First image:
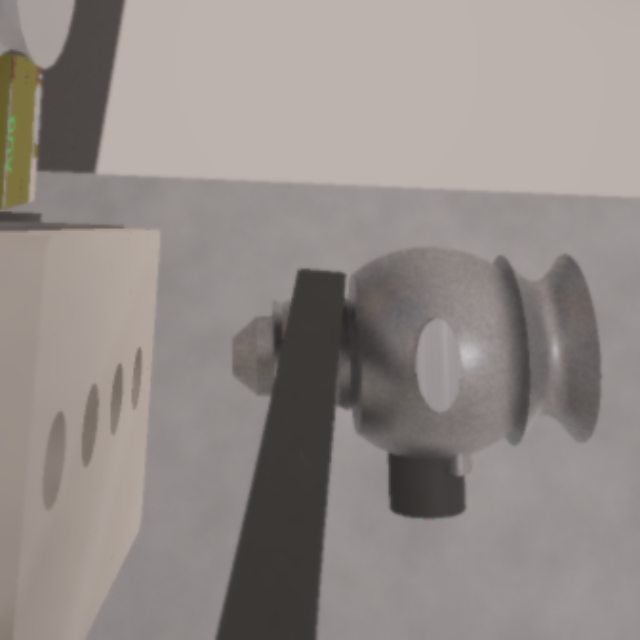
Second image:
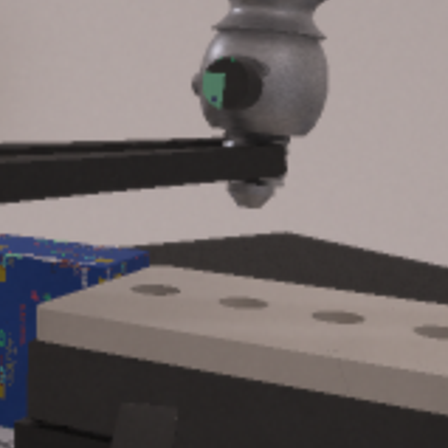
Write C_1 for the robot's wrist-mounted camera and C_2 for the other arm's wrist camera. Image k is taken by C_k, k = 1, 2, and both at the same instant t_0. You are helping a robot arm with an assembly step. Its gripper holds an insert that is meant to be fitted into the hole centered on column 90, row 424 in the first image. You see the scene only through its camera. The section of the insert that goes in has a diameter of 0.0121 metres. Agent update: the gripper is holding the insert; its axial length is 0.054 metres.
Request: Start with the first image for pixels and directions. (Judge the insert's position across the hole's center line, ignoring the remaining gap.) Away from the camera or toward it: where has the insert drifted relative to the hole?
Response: Toward it
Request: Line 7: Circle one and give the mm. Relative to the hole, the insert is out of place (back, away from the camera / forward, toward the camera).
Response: Forward, toward the camera, 6.8 mm
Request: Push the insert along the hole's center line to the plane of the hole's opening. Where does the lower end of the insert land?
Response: (90, 351)
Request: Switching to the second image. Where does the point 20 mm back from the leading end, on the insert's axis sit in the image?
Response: (257, 127)
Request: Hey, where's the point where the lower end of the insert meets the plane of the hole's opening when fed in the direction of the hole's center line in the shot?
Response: (243, 291)
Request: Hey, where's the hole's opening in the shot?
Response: (243, 303)
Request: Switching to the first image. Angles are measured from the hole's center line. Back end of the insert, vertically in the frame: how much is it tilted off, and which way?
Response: 3.9°, up
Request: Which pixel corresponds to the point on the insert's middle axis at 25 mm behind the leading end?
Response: (392, 351)
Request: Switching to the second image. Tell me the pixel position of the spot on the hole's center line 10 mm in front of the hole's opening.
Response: (245, 263)
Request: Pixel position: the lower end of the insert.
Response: (248, 207)
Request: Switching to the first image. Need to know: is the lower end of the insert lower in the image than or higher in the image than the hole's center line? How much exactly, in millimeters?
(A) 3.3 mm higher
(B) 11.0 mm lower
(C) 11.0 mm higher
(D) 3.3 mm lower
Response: C
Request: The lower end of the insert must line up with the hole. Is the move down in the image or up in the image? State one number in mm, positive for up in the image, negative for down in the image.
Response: -11.0
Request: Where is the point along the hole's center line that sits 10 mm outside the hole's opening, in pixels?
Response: (153, 427)
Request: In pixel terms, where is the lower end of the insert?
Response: (232, 356)
